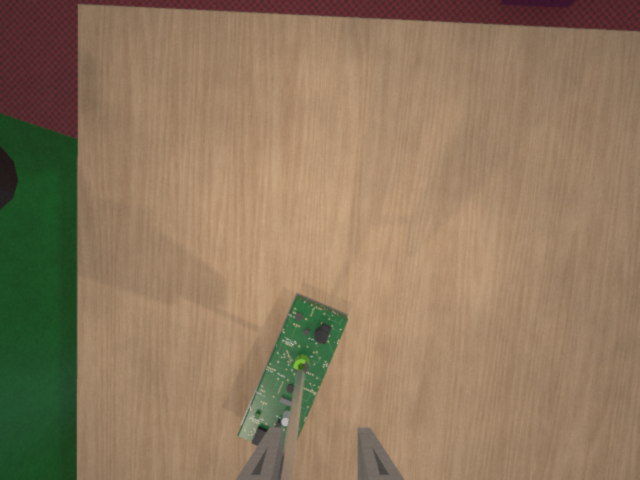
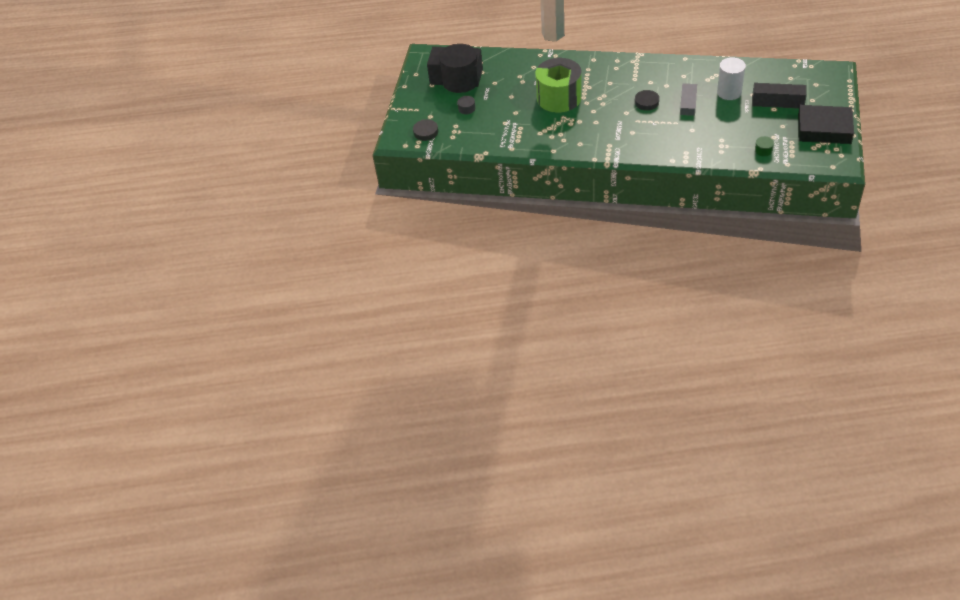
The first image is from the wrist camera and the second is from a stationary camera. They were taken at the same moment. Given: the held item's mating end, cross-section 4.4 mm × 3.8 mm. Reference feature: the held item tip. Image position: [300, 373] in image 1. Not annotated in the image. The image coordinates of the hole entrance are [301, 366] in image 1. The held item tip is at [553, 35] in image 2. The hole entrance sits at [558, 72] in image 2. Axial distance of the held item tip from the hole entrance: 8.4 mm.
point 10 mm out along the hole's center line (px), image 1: [299, 375]
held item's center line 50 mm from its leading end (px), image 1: [290, 445]
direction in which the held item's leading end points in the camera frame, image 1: [0.00, 0.00, 1.00]
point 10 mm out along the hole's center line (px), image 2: [557, 29]
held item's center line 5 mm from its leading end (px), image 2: [552, 13]
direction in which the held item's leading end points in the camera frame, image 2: [0.08, 0.64, 0.77]
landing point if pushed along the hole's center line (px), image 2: [554, 71]
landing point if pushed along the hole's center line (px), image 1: [301, 365]
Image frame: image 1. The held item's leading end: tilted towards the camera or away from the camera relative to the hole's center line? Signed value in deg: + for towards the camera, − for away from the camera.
0
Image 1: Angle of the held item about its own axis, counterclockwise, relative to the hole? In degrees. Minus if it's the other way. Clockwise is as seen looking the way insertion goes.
23
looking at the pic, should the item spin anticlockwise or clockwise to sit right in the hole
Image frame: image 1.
clockwise
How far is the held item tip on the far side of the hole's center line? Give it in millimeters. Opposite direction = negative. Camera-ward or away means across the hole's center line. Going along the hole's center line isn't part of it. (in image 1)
-1
